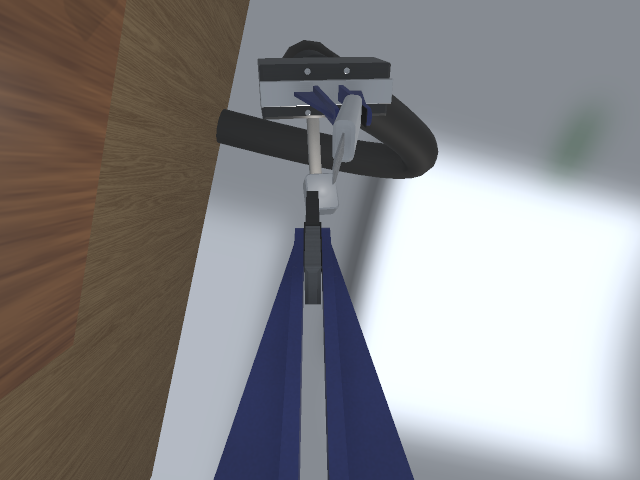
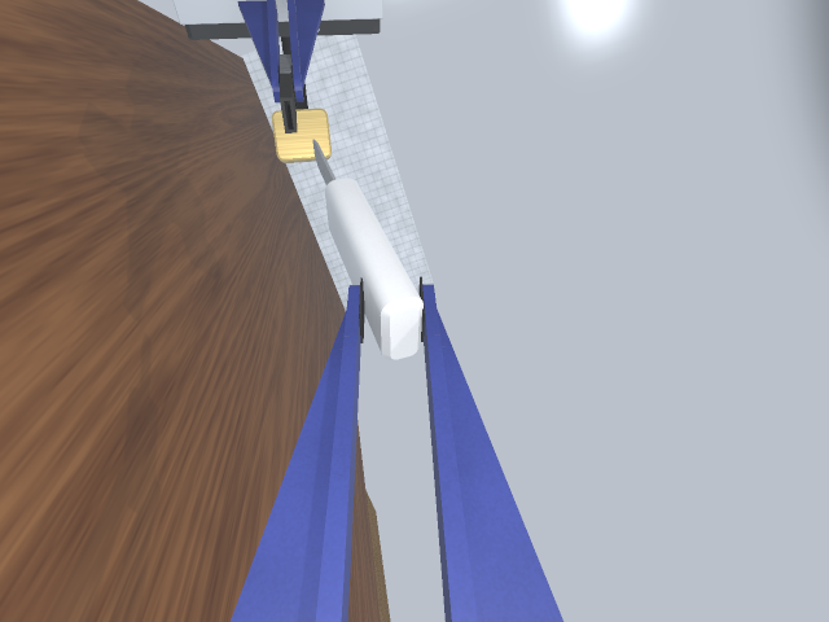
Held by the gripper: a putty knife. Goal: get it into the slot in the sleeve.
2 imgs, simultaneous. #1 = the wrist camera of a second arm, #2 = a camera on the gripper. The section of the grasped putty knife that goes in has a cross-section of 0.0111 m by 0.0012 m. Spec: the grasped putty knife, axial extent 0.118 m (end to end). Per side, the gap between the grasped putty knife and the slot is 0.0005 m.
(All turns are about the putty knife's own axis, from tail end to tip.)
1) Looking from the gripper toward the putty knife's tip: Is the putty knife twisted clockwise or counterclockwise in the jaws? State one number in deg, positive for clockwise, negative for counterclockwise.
0
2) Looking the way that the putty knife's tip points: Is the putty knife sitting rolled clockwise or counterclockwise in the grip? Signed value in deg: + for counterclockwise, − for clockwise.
0
